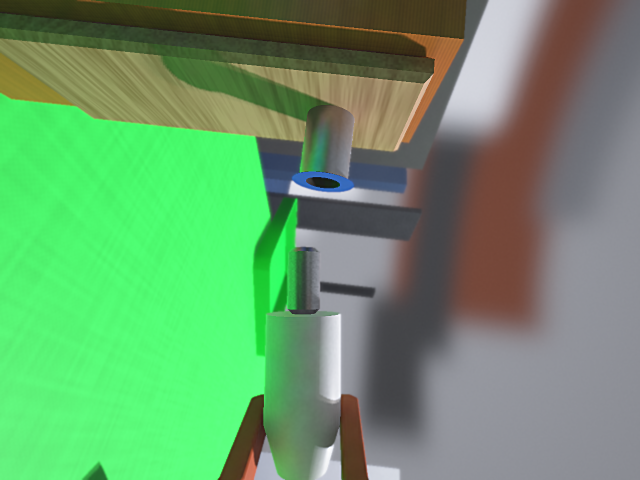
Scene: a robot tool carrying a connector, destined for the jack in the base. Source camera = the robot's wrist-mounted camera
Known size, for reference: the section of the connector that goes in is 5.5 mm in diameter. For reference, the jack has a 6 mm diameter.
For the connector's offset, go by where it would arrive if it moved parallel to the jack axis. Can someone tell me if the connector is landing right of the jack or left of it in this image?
It's landing left of it.

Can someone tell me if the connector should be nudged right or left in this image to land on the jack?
It should be nudged right.

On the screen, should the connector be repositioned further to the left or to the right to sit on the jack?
It should be repositioned further to the right.

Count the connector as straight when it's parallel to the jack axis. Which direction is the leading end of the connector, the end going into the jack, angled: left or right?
left
